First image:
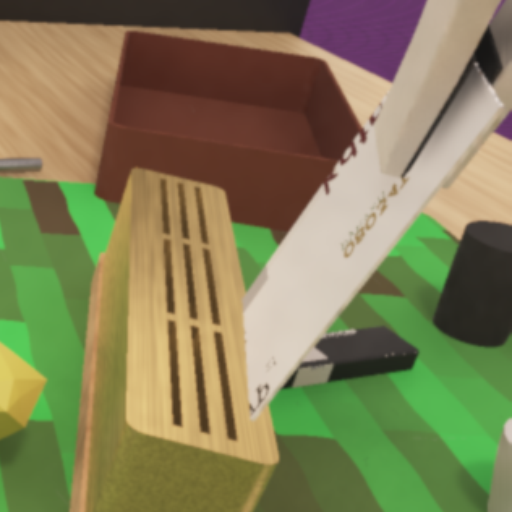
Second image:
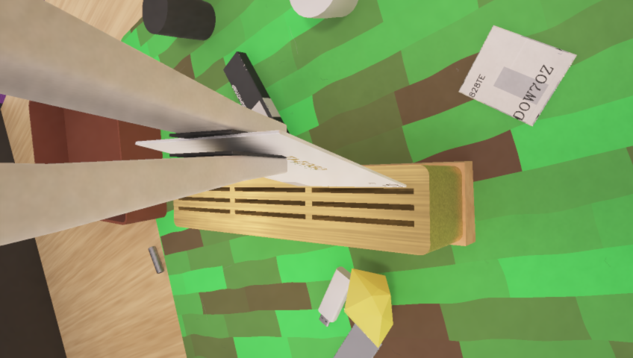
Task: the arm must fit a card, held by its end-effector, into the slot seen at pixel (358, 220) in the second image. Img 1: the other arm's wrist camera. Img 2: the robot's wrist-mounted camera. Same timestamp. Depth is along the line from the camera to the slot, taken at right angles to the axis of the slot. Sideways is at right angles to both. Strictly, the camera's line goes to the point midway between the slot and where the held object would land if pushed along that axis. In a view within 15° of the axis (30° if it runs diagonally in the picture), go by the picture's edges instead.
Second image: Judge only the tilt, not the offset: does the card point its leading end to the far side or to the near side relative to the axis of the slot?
far side
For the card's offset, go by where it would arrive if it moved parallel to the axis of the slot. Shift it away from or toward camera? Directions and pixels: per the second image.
Away
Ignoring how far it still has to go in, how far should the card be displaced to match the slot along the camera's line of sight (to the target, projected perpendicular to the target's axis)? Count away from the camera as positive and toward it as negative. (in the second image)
+3 mm
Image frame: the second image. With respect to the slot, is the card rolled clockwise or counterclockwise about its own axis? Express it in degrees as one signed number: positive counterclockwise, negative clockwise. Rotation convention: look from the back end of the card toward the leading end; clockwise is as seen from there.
0
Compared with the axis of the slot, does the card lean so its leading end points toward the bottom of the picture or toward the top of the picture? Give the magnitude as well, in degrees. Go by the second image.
down, 9°
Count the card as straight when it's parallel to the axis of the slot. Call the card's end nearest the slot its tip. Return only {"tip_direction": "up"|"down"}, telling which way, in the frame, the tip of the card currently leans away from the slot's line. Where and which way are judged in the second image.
{"tip_direction": "down"}
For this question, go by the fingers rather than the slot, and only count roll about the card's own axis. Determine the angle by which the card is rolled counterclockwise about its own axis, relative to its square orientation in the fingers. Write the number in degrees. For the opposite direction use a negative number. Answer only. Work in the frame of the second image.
-1
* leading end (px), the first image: (247, 355)
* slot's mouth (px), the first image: (174, 368)
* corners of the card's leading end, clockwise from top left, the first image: (242, 302), (245, 303), (253, 418), (249, 417)
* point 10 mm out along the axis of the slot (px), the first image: (186, 337)
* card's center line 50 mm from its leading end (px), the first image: (363, 199)
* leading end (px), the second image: (347, 185)
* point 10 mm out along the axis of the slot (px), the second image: (346, 222)
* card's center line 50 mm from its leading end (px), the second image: (280, 164)
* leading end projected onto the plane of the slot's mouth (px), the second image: (359, 185)
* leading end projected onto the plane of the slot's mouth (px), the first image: (234, 385)
